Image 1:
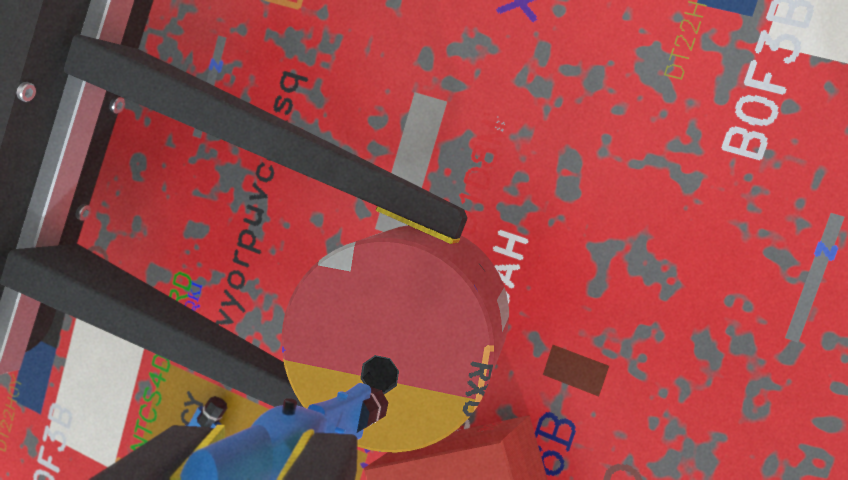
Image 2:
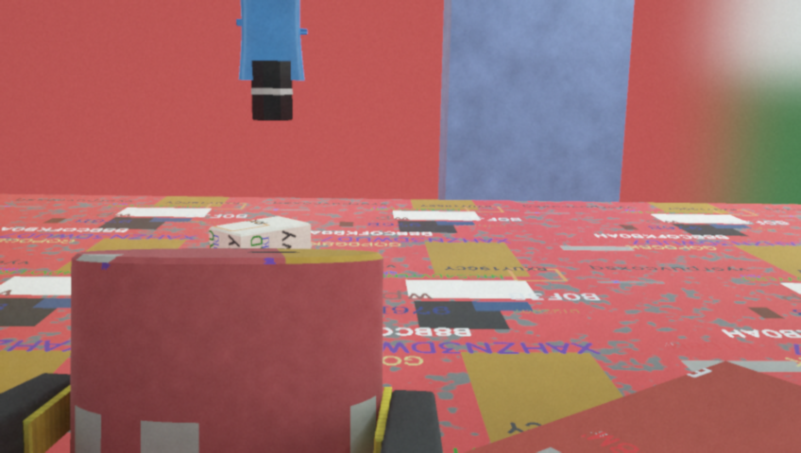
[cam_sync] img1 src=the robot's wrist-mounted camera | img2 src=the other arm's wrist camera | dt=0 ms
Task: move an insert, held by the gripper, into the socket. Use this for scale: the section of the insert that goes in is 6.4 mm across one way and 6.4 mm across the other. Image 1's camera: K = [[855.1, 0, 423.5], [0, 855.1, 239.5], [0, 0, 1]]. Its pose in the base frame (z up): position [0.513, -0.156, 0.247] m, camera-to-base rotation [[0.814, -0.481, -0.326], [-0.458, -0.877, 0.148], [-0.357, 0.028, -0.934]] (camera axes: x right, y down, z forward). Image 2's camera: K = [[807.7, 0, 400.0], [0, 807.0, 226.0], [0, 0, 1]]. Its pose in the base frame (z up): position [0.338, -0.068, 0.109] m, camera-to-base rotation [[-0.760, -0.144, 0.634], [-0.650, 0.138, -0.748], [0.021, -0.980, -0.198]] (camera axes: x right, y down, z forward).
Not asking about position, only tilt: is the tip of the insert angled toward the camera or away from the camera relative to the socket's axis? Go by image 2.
Away
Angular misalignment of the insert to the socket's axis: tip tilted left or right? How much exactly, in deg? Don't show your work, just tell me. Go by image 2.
Right, 1°
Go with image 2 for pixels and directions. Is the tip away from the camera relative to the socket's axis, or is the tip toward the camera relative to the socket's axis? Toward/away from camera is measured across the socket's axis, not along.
Away
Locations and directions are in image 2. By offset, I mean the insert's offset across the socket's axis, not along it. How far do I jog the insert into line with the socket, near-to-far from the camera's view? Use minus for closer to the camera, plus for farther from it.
-3.4 mm
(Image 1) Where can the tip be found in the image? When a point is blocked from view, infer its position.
(372, 404)
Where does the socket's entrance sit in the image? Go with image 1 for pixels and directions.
(379, 374)
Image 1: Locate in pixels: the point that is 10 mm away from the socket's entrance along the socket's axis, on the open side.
(368, 386)
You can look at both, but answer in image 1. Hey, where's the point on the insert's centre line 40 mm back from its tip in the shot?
(264, 460)
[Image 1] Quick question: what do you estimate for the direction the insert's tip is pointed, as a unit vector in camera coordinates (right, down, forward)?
[0.34, -0.02, 0.94]
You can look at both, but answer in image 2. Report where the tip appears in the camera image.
(272, 119)
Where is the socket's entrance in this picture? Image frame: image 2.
(273, 252)
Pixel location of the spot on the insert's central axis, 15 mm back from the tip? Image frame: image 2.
(270, 23)
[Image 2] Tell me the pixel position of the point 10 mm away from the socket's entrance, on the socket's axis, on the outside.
(274, 188)
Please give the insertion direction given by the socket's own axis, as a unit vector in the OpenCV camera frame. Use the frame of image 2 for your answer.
[-0.01, 1.00, 0.00]
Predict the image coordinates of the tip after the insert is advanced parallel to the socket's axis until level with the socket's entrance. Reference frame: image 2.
(271, 251)
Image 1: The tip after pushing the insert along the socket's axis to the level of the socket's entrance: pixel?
(395, 377)
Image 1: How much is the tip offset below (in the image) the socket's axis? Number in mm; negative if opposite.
0.4
